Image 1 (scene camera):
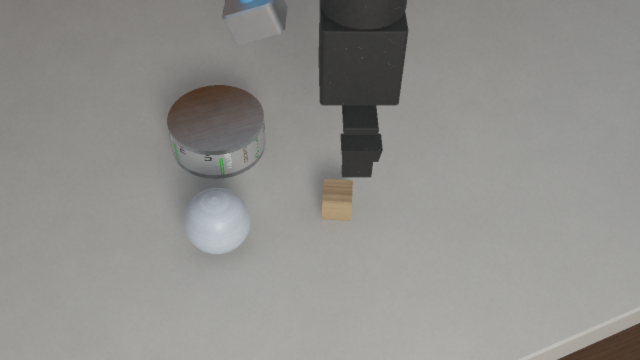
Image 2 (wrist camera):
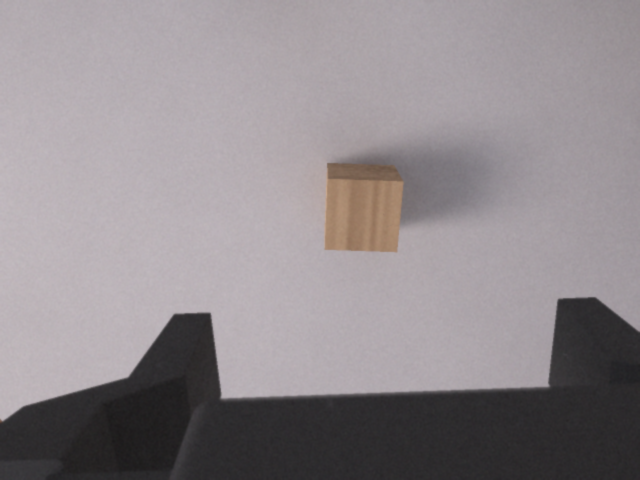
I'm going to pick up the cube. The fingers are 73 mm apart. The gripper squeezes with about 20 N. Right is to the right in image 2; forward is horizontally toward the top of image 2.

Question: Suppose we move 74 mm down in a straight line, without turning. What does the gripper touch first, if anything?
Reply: Nothing
